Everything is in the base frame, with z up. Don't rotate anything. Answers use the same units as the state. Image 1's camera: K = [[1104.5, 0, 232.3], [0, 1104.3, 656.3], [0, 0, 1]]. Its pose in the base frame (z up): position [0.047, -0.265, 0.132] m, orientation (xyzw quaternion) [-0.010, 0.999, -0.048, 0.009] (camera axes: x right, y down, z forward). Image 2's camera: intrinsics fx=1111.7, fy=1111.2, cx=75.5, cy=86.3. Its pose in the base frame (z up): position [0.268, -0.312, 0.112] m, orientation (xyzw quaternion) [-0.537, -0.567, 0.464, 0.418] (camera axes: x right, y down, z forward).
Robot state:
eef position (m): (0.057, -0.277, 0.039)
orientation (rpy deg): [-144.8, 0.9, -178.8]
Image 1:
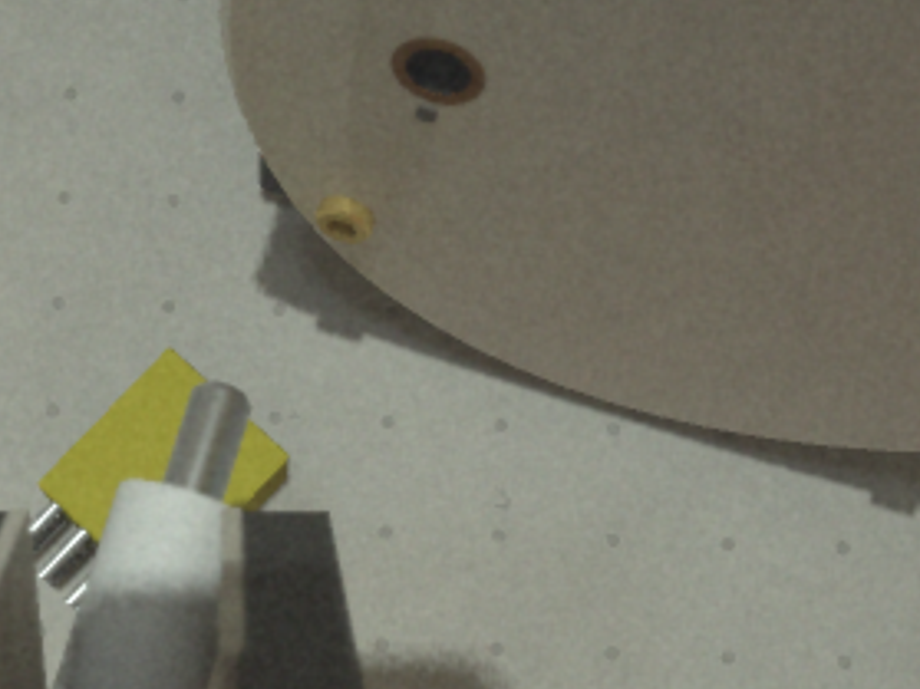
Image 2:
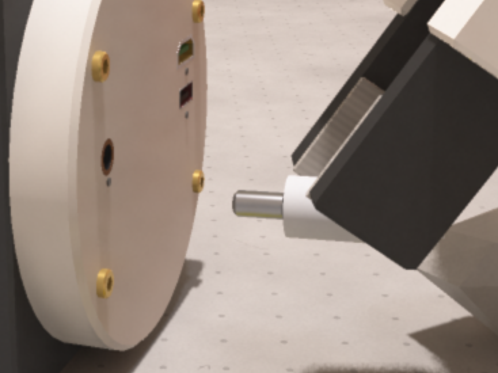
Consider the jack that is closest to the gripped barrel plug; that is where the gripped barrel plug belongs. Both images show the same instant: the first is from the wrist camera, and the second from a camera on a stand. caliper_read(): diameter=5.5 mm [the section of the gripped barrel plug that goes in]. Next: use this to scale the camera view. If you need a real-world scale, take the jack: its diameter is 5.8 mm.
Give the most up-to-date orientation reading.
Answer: [-144.8, 0.9, -178.8]

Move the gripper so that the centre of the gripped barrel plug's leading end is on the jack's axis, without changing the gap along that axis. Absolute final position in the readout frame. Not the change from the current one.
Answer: (0.048, -0.274, 0.044)
